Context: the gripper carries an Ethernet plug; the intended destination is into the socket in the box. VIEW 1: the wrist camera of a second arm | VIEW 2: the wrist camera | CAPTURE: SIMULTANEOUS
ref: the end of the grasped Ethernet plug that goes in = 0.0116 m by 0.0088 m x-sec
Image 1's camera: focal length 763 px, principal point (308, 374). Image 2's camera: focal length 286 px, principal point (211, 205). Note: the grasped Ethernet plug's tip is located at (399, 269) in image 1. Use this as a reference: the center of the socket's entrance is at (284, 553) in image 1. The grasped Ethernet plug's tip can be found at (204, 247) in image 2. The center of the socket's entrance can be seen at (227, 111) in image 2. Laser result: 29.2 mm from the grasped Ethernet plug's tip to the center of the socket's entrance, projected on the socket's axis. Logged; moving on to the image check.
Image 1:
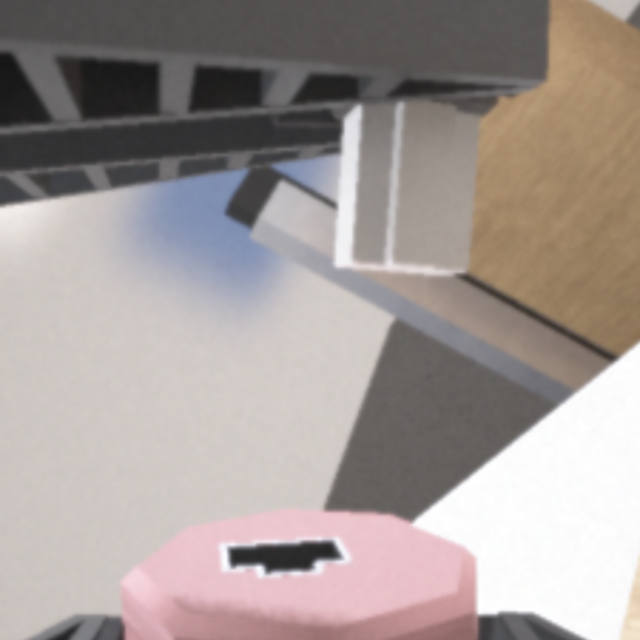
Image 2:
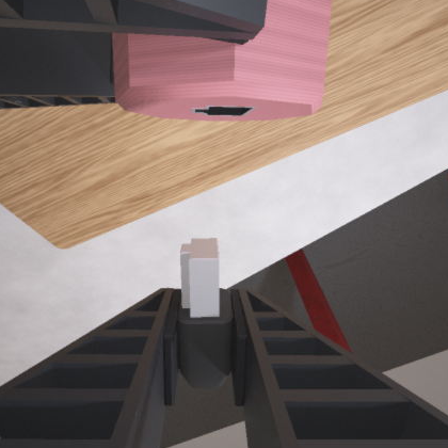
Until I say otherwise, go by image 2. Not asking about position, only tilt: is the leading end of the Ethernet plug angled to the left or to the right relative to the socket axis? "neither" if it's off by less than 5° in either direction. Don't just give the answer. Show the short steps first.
Leading end at (204, 247)
30 mm back along its center line: (205, 351)
If it were straight, that would be at (203, 359)
The difference has a component of 2.2 px to the right
At about 3.85 px/mm, that's 2.2 / 3.85 = 0.6 mm
Its back end leans asin(0.6 / 30) = 1° that way, so its leading end points to the left
Answer: neither
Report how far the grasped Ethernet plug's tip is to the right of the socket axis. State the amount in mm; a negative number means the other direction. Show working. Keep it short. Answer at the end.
Leading end at (204, 247), socket at (227, 111)
Gap along the axis ≈ 29.2 mm
Pushed straight in, it lands at (205, 117)
Its miss has a component of 21.0 px to the left
Scale that way ≈ 5.13 px/mm
Offset = 21.0 / 5.13 = 4.1 mm
Answer: -4.1
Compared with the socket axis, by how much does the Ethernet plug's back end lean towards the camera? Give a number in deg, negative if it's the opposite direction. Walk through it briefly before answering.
If it were straight, the Ethernet plug would be seen about 110° from end-on
It's seen about 115° from end-on
Its back end leans 115 - 110 = 5° further from the camera, so its leading end points nearer to the camera
Answer: -5
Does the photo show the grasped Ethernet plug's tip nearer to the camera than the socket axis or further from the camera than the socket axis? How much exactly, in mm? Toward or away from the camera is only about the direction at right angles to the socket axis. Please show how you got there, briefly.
Image 2: leading end at (204, 247), socket at (227, 111)
Image 1: leading end at (399, 269), socket at (284, 553)
Let g be the gap along the axis, d the offset away from image 2's camera, and s the offset to the right in image 2
s ≈ -4.1 mm
In image 2 it looks 30.4 mm out along the axis: 0.99 g + 0.12 d = 30.4
In image 1 it looks 11.9 mm across the axis (right is positive): 0.98 d - 0.18 s = 11.9
Solving: g = 29.3 mm, d = 11.4 mm
Answer: 11.4 mm further
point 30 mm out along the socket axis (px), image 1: (278, 264)
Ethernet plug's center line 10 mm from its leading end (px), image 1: (407, 166)
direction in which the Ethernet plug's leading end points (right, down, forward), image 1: [-0.07, 1.00, 0.07]
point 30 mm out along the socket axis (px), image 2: (223, 271)
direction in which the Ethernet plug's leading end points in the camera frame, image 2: [-0.01, -0.96, -0.28]
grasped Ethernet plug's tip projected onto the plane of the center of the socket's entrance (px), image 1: (400, 556)
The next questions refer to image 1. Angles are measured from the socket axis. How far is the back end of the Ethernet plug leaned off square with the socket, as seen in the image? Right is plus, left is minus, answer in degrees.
5°
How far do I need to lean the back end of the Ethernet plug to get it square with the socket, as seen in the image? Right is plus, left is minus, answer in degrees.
-5°
